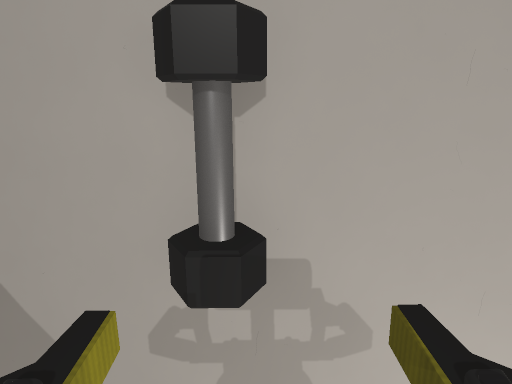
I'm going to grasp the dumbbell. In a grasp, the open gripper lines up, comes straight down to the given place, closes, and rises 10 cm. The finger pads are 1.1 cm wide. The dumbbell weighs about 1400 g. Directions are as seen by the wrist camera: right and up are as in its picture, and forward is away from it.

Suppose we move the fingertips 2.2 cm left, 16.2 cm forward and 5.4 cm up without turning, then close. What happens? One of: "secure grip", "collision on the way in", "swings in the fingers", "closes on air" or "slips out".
secure grip

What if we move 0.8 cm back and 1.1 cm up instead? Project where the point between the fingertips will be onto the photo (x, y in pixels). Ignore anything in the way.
[254, 291]

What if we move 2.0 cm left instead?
[174, 327]

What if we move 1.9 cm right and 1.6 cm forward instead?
[320, 307]

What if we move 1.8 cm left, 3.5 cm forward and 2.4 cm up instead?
[201, 219]

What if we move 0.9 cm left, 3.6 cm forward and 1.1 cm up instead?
[228, 256]

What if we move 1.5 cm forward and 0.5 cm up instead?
[254, 292]

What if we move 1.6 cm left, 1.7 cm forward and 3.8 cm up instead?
[200, 178]
